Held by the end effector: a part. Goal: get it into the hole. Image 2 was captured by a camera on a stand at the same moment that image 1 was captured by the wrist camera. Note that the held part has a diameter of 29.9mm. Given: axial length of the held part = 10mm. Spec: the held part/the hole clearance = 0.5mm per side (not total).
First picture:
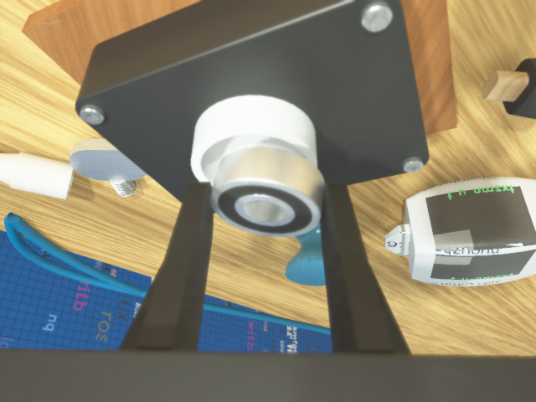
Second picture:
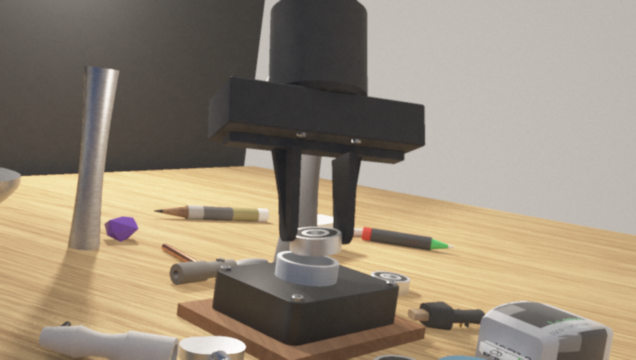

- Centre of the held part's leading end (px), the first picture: (270, 180)
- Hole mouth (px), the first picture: (254, 168)
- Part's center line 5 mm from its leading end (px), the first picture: (267, 196)
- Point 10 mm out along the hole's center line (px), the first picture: (253, 198)
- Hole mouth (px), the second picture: (308, 258)
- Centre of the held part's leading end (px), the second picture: (315, 249)
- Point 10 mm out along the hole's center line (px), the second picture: (310, 241)
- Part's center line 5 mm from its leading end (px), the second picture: (315, 240)
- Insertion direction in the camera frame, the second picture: [-0.14, 0.99, 0.10]
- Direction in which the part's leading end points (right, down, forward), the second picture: [0.01, 0.99, 0.17]
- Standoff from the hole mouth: 5.4 mm
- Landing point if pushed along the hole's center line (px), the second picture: (314, 258)
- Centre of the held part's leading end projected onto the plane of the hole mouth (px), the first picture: (270, 164)
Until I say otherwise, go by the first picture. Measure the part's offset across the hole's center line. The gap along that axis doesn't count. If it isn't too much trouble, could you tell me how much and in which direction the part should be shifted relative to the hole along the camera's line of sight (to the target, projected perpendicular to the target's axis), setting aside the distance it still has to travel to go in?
2.1 mm away from the camera
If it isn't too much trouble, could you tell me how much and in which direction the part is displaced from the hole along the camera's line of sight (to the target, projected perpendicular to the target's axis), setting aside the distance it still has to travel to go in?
2.1 mm toward the camera
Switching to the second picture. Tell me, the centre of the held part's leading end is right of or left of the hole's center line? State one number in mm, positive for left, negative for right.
-3.5
